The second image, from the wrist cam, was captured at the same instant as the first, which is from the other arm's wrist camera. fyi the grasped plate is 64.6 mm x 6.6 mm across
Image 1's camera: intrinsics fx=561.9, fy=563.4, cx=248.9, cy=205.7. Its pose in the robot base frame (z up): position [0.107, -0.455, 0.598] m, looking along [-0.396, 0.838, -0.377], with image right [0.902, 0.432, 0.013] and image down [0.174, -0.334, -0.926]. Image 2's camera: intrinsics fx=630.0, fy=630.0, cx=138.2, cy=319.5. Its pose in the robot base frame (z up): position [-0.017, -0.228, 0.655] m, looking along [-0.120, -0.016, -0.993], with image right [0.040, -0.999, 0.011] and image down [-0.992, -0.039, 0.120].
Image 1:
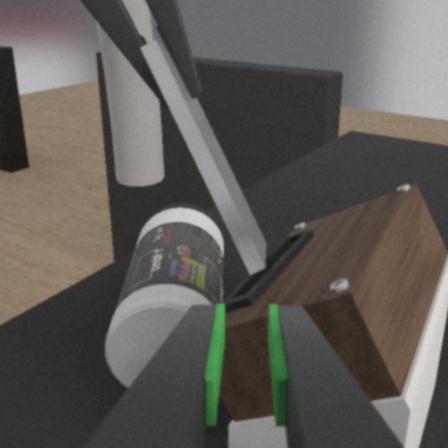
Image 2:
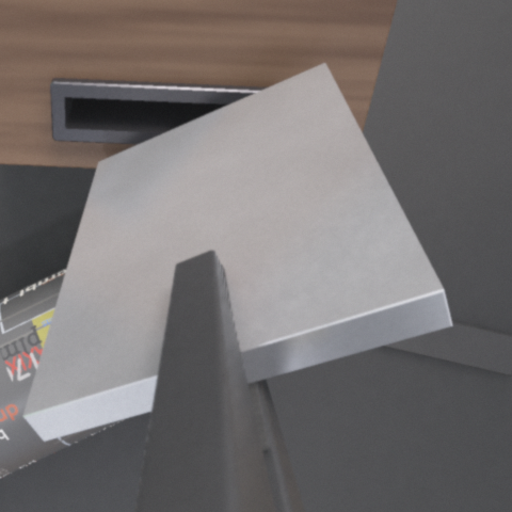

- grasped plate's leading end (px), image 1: (259, 257)
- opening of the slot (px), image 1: (270, 262)
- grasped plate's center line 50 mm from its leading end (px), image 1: (211, 156)
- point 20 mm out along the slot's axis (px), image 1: (250, 224)
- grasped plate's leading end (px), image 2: (209, 126)
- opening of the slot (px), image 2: (185, 118)
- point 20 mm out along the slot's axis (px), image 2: (189, 146)
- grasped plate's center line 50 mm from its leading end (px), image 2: (212, 217)
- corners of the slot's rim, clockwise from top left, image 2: (64, 97), (309, 107), (303, 139), (65, 128)
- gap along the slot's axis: 0.57 cm
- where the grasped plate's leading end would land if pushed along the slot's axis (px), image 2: (207, 118)
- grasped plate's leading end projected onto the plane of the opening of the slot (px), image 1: (265, 268)
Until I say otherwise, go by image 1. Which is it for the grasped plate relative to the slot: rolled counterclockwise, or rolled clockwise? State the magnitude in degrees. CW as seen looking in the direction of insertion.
counterclockwise, 28.3°
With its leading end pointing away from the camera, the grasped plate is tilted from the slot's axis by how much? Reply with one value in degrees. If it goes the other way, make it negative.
-3.6
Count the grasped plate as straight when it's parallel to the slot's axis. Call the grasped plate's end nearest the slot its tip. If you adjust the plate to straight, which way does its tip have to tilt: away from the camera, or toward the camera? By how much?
Away from the camera, 3.6 degrees
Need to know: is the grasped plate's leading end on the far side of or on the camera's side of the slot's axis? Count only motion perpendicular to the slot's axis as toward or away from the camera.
camera's side
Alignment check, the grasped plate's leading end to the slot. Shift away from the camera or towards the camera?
away
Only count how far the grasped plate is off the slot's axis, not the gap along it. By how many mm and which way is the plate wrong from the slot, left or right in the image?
3.2 mm left
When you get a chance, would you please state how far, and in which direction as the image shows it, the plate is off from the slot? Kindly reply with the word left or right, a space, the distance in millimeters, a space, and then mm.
left 3.2 mm
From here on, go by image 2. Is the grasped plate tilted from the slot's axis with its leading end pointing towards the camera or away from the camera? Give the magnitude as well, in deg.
0.0°
